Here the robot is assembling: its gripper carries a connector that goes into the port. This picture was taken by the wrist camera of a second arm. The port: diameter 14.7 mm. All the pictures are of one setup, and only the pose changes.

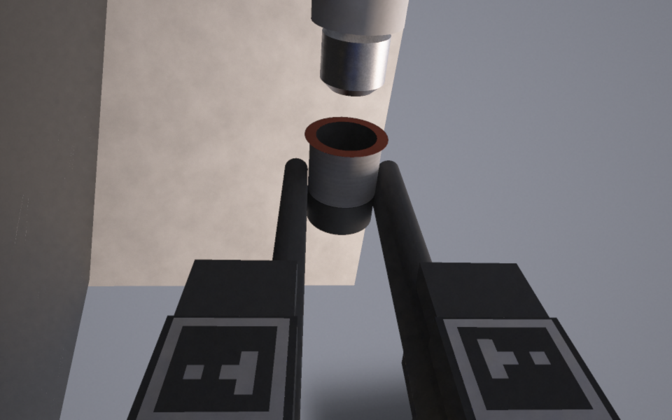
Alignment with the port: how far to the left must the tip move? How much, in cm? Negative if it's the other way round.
0.00
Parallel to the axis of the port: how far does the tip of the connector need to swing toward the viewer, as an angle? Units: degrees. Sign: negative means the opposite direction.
0.0

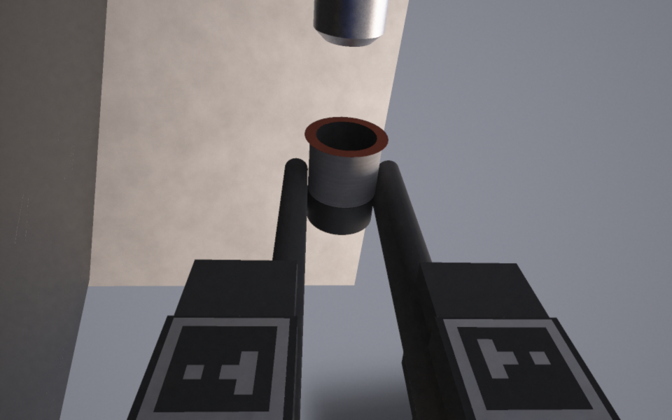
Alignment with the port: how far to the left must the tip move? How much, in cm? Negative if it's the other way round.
-0.16
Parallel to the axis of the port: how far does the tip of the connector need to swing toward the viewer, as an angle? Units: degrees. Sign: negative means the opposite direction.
0.0

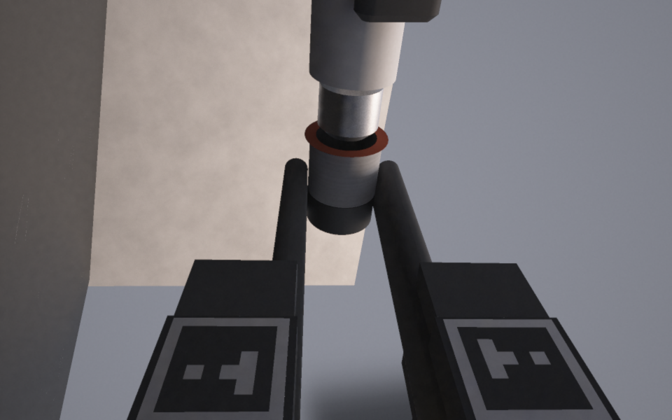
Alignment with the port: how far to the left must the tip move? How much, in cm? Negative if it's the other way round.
0.00
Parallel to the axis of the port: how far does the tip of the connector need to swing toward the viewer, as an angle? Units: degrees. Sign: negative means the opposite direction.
0.0

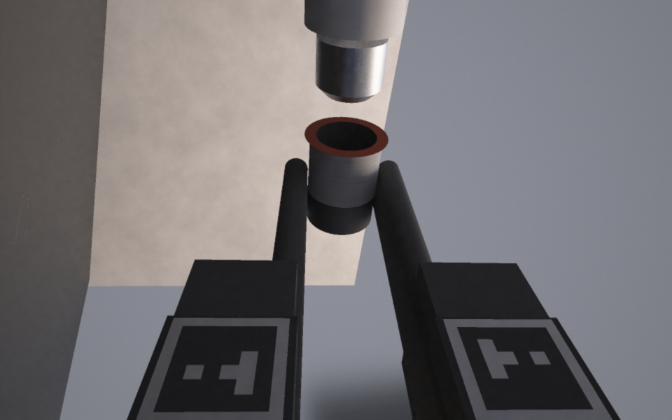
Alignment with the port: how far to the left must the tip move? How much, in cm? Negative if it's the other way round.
-0.05
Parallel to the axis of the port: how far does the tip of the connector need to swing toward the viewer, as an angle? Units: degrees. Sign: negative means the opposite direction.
1.0

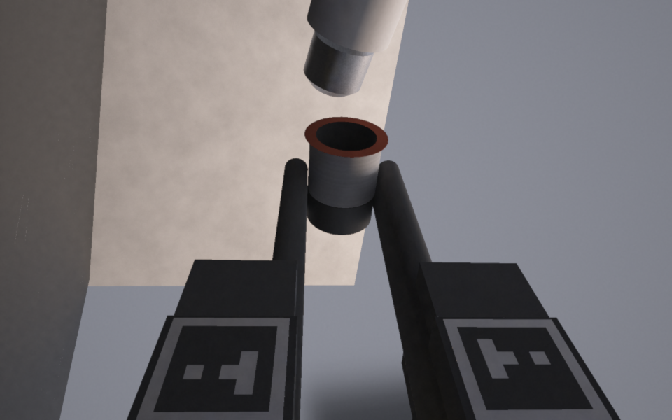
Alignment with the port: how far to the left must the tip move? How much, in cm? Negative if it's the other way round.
-0.50
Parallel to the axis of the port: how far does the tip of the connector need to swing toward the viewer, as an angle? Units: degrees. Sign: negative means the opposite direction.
5.9

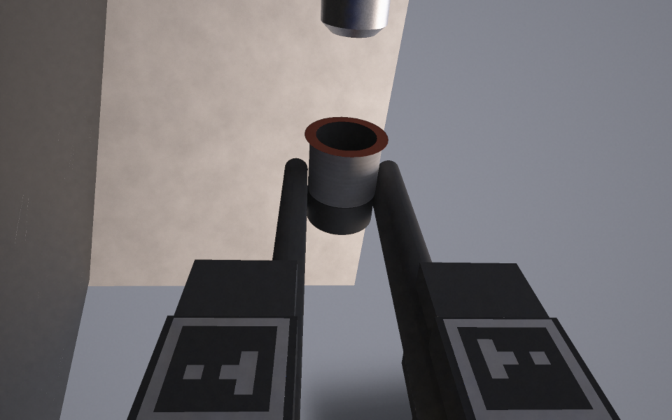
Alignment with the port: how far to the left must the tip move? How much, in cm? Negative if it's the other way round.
-0.07
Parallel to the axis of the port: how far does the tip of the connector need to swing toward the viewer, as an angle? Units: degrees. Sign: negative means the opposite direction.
-1.9

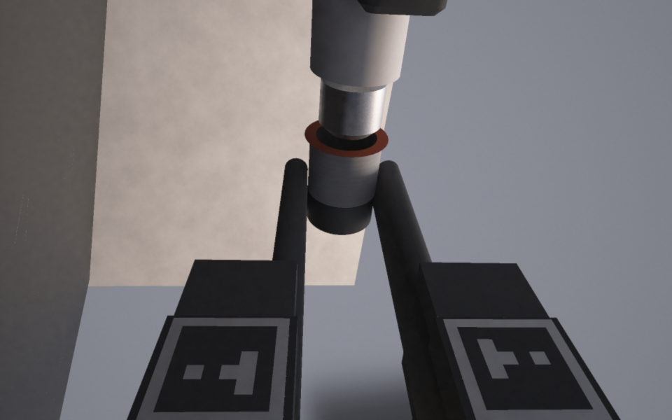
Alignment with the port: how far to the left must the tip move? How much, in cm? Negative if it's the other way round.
0.05
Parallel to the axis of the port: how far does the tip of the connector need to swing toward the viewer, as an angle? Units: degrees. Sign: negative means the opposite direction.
0.0
